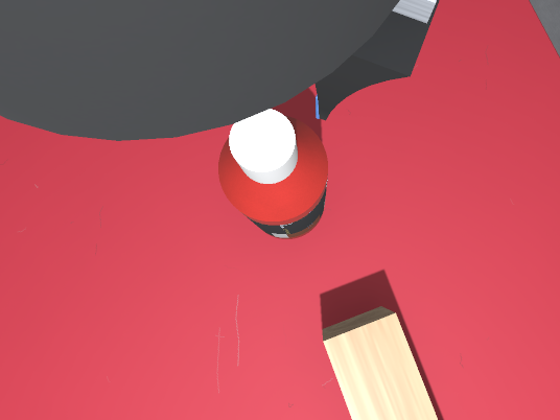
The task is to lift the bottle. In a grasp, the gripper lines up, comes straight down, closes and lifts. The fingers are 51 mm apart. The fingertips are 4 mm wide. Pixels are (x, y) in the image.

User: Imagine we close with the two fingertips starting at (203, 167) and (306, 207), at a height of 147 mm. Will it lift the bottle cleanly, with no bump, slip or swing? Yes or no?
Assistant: No
